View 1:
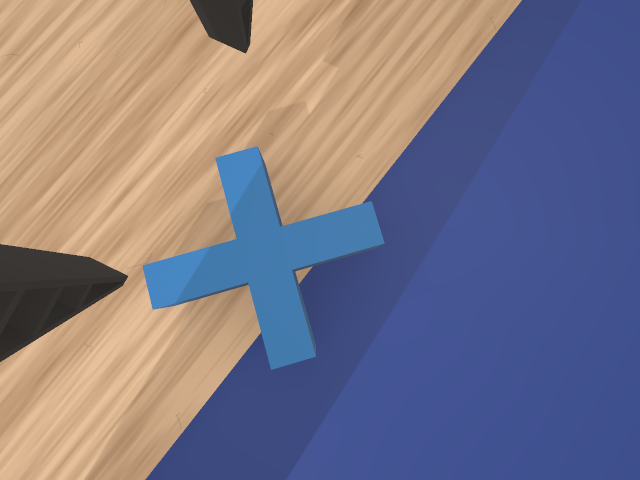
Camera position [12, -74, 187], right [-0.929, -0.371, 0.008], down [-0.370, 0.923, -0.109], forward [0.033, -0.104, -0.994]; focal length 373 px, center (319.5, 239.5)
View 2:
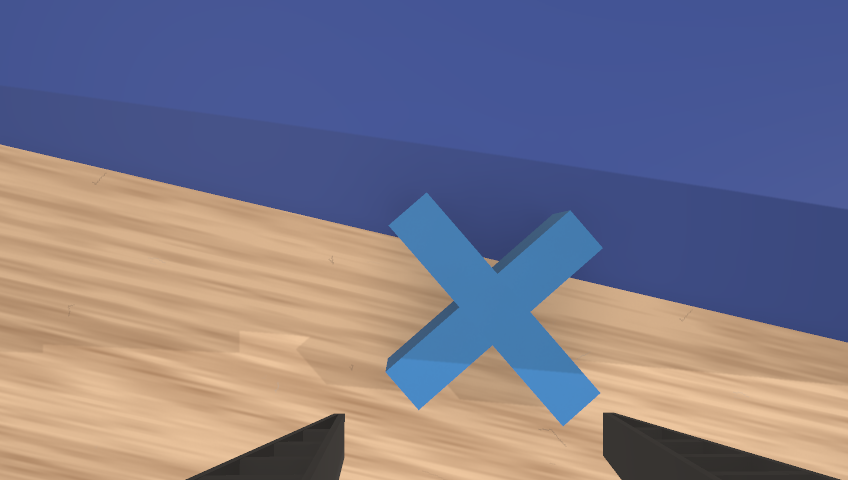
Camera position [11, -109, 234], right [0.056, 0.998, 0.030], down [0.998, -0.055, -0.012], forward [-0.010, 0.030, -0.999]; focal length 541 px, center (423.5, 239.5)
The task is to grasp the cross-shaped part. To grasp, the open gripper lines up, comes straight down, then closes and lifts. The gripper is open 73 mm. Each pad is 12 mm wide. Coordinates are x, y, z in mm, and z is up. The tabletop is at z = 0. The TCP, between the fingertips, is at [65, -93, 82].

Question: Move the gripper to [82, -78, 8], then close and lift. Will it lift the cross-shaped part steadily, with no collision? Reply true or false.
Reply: false

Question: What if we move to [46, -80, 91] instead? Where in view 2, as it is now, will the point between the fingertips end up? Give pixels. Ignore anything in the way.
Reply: [523, 371]

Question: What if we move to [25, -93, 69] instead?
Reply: [462, 289]

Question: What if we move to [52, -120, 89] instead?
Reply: [375, 400]
